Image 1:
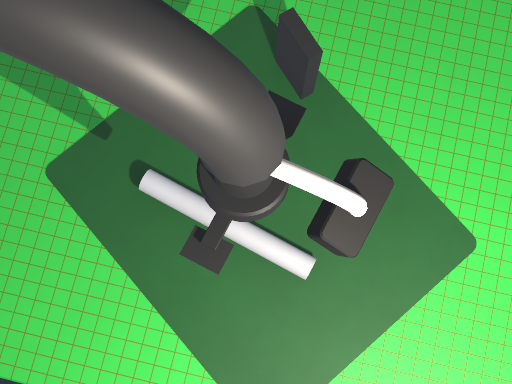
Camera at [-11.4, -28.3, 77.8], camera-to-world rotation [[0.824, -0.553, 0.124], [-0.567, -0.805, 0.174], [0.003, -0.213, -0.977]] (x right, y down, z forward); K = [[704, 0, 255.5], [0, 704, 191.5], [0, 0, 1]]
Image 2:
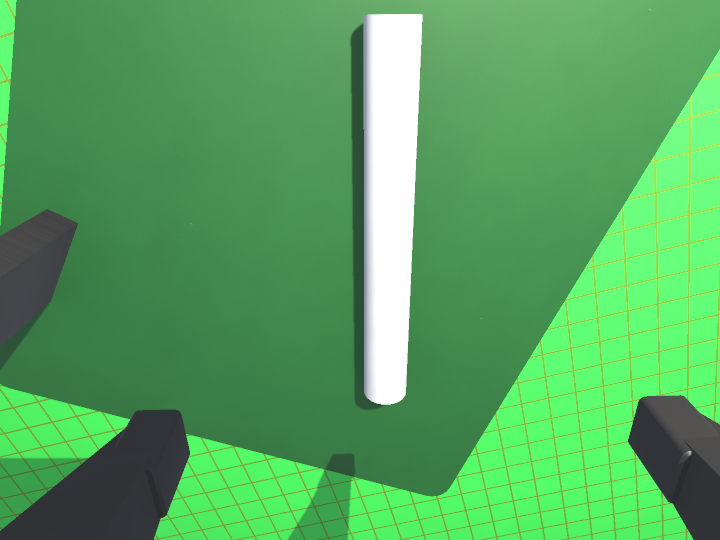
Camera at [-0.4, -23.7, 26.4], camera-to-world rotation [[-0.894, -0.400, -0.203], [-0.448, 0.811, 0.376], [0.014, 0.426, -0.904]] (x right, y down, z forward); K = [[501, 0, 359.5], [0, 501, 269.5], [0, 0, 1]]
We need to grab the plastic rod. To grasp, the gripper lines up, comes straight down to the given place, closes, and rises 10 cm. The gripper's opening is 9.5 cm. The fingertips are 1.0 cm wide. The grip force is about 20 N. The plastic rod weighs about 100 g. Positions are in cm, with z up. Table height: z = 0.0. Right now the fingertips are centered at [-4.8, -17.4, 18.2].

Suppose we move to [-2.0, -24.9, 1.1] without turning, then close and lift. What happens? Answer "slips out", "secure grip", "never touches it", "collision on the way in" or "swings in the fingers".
secure grip

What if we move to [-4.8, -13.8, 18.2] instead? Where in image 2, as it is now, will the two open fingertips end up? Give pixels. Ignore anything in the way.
[138, 536] and [533, 525]
